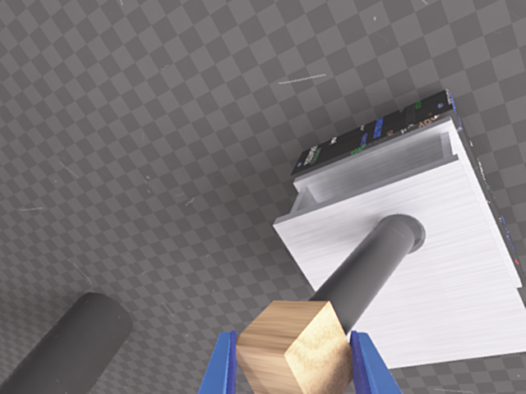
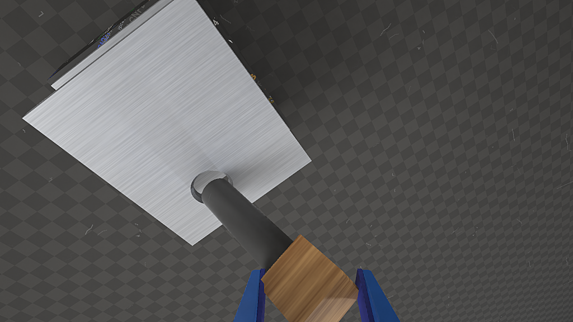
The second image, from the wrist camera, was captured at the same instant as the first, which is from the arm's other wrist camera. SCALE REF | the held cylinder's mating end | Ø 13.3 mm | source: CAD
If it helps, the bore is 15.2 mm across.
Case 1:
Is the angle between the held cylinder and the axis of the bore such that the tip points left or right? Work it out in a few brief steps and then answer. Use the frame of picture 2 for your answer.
Tip at [216, 192]
50 mm back along its center line: [290, 267]
If it were straight, that would be at [236, 289]
The difference has a component of 58.2 px right
At about 3.29 px/mm, that's 58.2 / 3.29 = 17.7 mm
Its tail end leans asin(17.7 / 50) = 21° that way, so its tip points left
Answer: left
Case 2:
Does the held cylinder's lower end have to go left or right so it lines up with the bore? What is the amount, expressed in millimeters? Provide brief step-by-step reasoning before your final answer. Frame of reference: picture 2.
Tip at [216, 192], bore at [212, 187]
Gap along the axis ≈ 2.5 mm
Pushed straight in, it lands at [215, 189]
Its miss has a component of 3.0 px right
Scale that way ≈ 2.44 px/mm
Offset = 3.0 / 2.44 = 1.2 mm
Answer: left, 1.2 mm
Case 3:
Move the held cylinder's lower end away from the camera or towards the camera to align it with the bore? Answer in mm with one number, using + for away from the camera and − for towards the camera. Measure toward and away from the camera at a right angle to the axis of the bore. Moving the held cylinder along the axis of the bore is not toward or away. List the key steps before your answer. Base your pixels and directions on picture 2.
Picture 2: tip at [216, 192], bore at [212, 187]
Picture 1: tip at [394, 235], bore at [398, 234]
Let g be the gap along the axis, d the offset away from picture 2's camera, and s the offset to the right in picture 2
s ≈ 1.2 mm
In picture 2 it looks 2.4 mm out along the axis: 0.57 g + 0.82 d - 0.01 s = 2.4
In picture 1 it looks 0.3 mm out along the axis: 0.58 g - 0.81 d - 0.06 s = 0.3
Solving: g = 2.4 mm, d = 1.3 mm
Answer: -1.3
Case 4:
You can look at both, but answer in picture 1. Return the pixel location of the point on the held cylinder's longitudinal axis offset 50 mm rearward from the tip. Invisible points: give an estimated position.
[316, 330]
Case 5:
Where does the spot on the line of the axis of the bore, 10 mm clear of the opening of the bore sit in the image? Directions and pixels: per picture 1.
[397, 252]
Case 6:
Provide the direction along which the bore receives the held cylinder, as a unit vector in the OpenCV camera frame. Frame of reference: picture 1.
[0.29, -0.51, 0.81]
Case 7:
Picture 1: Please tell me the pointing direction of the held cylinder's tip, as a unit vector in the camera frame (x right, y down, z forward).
[0.61, -0.42, 0.67]
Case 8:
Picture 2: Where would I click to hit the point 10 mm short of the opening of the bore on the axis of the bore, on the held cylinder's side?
[215, 201]
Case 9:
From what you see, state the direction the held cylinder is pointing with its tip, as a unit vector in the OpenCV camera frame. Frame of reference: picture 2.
[-0.61, -0.41, 0.68]
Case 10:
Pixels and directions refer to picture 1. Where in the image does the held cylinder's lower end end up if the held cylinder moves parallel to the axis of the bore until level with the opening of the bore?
[394, 231]
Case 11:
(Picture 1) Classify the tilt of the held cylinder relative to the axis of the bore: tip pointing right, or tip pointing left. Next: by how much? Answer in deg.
right, 21°
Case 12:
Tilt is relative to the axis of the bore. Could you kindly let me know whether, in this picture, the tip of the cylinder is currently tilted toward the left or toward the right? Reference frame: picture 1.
The tip is tilted toward the right.
